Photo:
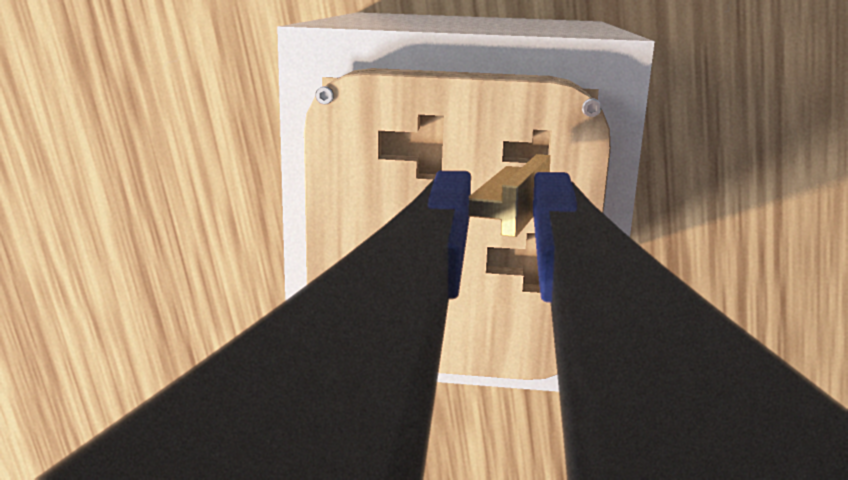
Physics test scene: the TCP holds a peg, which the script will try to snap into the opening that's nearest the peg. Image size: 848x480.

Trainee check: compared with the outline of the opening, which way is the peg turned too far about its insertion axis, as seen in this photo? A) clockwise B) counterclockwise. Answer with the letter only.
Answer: B
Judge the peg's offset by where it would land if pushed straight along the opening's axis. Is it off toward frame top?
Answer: No
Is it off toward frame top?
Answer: No
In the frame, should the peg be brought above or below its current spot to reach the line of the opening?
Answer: Above
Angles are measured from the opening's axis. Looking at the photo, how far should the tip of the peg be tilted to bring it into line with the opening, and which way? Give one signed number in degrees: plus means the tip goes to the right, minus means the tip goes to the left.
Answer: -15°
